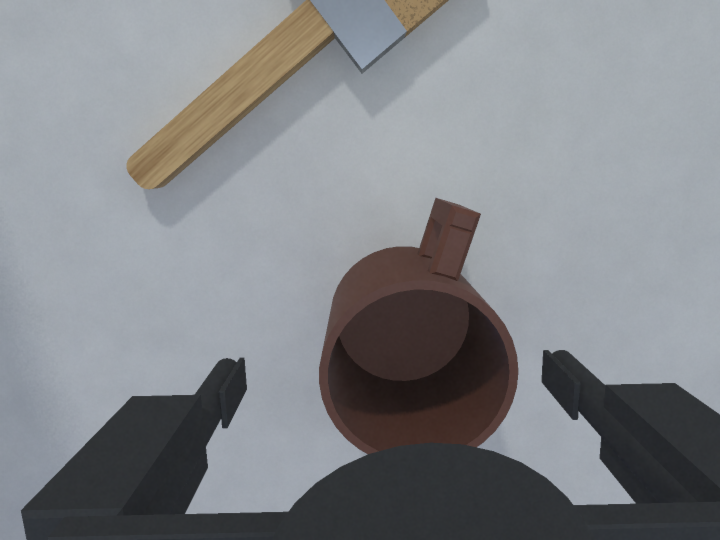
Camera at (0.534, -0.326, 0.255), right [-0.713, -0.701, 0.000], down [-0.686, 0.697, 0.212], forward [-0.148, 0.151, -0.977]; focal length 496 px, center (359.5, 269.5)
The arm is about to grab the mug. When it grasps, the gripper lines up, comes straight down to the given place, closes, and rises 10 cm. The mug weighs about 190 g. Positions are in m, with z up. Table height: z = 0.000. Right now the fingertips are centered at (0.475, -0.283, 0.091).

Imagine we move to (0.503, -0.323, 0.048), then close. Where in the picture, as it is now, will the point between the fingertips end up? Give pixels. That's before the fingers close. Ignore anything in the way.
(409, 219)

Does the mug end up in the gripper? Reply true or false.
true
